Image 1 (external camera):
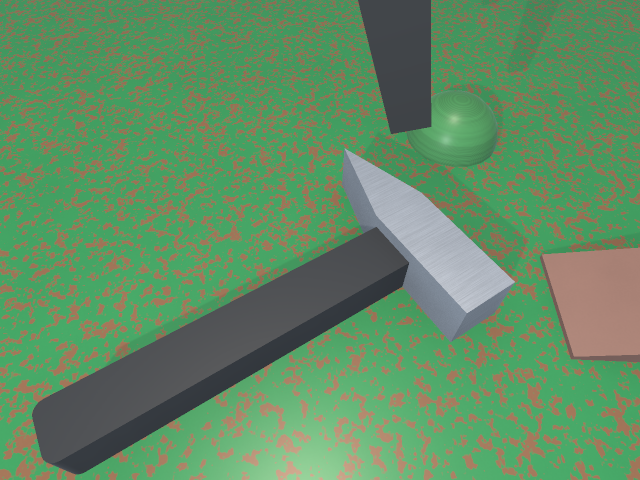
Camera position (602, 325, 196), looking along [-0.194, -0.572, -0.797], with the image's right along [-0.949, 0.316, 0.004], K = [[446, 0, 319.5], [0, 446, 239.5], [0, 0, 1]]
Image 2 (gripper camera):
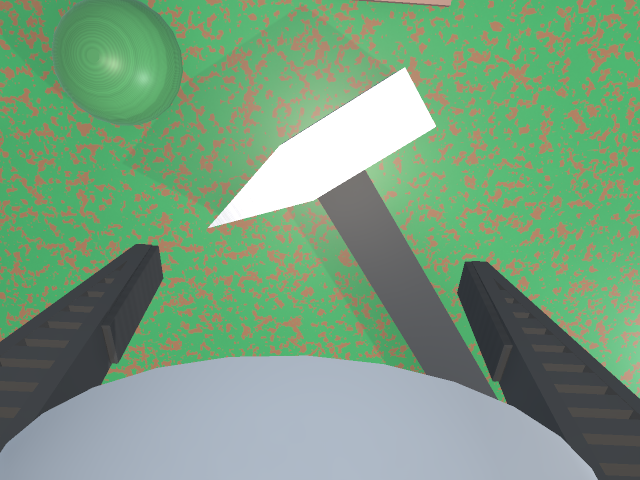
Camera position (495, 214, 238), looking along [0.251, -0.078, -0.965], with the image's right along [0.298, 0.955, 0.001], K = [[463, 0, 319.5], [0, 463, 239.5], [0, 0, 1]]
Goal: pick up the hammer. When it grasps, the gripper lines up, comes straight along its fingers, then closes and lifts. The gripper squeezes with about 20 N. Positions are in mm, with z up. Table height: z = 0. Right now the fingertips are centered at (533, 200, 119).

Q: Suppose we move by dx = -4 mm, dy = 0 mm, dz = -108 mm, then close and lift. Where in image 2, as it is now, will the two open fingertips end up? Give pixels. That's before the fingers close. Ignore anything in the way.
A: (231, 186) and (394, 195)

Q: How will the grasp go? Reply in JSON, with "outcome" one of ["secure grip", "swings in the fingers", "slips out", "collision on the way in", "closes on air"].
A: {"outcome": "collision on the way in"}
